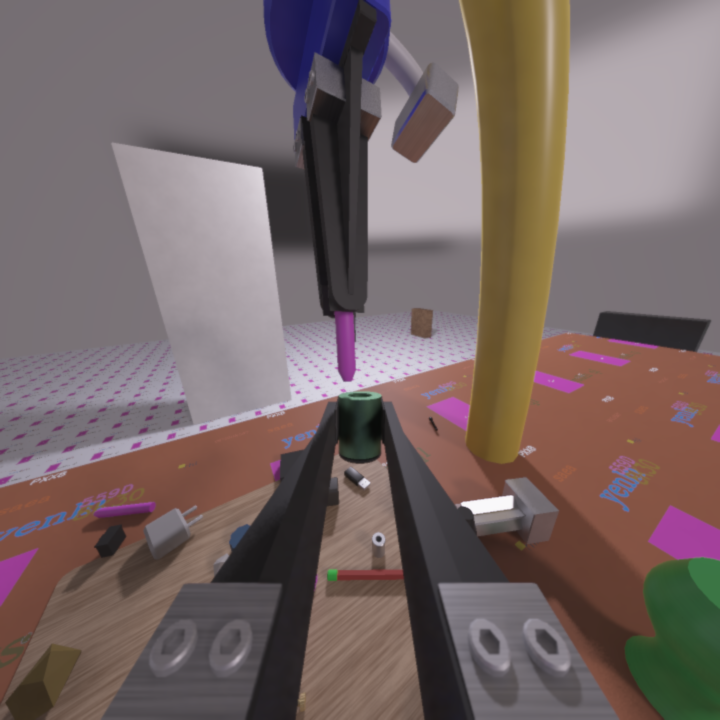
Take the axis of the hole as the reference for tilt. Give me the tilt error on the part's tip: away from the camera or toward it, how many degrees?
Toward the camera, 5.7°
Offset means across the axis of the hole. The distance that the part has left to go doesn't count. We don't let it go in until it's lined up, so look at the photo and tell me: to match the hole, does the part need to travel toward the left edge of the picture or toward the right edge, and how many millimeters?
Toward the right edge, 6.9 mm
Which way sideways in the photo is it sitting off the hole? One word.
left
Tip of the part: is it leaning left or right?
Right.
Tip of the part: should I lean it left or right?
Left.
